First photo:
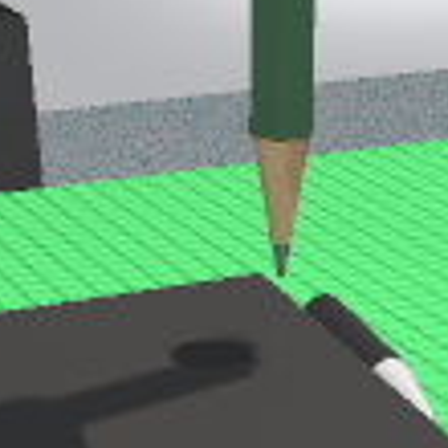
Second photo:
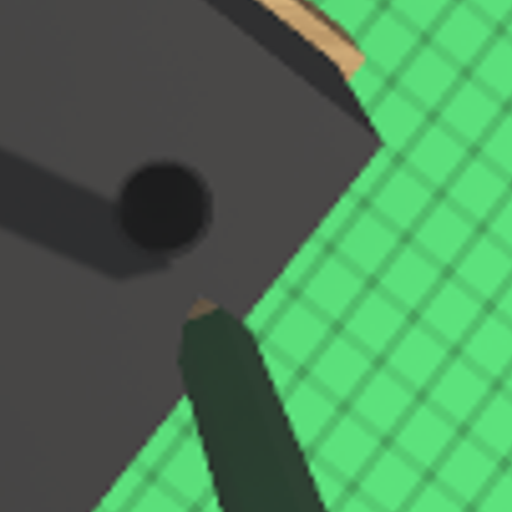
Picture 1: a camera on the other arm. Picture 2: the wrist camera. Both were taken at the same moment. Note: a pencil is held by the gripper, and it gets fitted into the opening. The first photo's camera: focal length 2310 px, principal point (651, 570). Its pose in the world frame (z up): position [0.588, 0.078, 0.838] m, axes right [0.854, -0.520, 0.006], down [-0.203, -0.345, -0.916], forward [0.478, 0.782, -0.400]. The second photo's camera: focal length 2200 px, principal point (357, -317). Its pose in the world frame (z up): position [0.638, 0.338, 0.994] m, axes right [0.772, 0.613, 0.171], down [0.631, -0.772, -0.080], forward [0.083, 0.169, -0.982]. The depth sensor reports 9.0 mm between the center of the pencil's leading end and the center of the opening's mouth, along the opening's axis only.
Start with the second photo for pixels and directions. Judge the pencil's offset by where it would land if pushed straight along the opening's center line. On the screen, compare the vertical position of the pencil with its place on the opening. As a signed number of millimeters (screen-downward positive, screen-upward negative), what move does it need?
-7 mm
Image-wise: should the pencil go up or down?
Up
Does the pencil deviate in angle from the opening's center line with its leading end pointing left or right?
Left
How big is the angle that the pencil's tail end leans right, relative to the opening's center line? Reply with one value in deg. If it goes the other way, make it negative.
3
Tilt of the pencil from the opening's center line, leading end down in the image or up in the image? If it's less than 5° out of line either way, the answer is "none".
none
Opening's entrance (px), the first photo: (211, 349)
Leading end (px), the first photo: (280, 277)
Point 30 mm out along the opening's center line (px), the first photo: (202, 95)
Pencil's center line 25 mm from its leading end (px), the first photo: (282, 58)
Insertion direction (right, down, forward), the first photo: [-0.06, 0.88, 0.48]
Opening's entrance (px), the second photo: (162, 209)
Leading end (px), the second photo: (198, 298)
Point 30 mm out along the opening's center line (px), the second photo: (169, 284)
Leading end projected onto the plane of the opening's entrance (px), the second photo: (195, 275)
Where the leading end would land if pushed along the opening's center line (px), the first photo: (281, 350)
